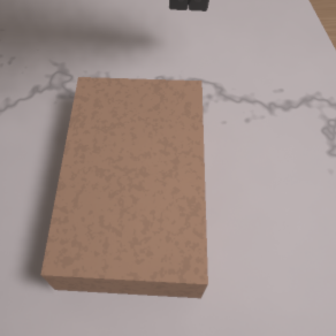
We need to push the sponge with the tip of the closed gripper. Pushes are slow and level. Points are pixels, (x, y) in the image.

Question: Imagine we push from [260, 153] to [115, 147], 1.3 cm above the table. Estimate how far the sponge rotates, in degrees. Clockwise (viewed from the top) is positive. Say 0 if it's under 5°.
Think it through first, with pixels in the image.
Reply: In the image, it goes mostly left.
The center of mass is at [134, 177].
The push's line passes above the center of mass.
Pushing left, above the center of mass, turns it counterclockwise.
Answer: -24
